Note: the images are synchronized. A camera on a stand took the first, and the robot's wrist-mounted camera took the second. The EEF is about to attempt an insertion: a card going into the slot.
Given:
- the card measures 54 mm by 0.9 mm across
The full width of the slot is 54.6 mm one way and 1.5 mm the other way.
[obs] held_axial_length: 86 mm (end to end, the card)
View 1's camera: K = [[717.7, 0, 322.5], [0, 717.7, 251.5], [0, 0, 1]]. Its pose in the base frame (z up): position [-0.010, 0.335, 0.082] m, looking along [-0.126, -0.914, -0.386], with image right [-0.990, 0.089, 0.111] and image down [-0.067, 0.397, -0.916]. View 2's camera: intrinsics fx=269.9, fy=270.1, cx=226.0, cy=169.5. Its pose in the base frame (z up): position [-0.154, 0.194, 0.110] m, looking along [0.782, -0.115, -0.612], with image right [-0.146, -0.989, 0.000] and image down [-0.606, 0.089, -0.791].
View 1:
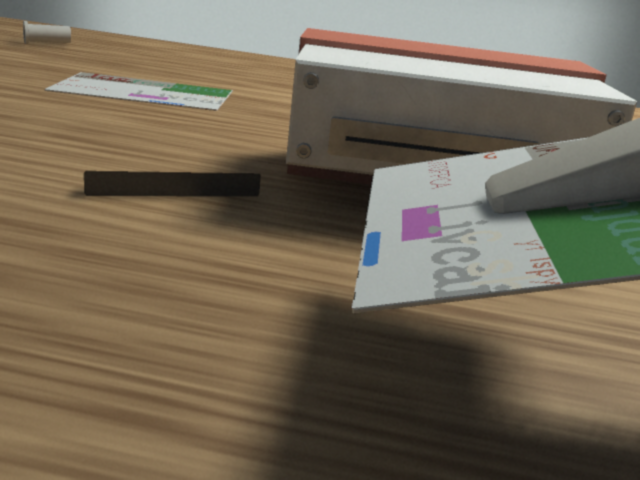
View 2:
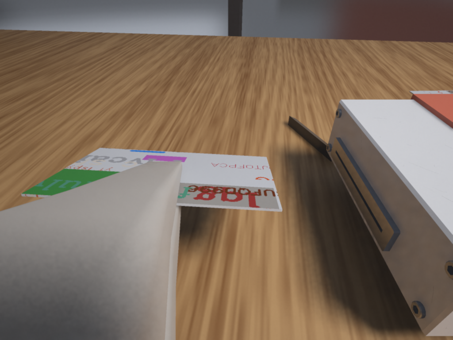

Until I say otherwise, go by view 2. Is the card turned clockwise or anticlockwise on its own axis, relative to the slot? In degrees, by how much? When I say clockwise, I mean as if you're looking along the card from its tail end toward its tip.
Anticlockwise, 17°
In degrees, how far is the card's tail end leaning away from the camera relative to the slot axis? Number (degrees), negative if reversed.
1
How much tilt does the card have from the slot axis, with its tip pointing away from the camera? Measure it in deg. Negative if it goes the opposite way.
-1
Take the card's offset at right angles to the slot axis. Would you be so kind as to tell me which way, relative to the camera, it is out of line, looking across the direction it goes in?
Toward the camera
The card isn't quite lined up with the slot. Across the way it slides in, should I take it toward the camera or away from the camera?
away
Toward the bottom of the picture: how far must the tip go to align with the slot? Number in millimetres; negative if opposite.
2.6
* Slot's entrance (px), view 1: (432, 149)
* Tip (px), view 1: (480, 155)
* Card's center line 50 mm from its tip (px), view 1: (505, 214)
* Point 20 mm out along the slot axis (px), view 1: (438, 166)
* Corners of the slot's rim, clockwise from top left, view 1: (348, 136), (518, 157), (517, 161), (347, 140)
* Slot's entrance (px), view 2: (354, 184)
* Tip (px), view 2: (272, 178)
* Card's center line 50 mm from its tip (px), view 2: (153, 171)
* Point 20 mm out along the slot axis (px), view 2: (311, 184)
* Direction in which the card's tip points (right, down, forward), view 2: [1.00, 0.06, -0.03]
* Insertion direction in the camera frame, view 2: [1.00, 0.00, 0.00]
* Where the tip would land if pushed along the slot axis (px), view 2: (367, 178)
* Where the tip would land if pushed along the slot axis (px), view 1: (461, 121)
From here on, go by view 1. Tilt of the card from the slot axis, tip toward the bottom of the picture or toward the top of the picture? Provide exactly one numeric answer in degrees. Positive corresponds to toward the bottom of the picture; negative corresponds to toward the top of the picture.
2
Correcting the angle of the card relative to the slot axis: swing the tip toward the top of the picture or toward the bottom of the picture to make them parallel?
Up
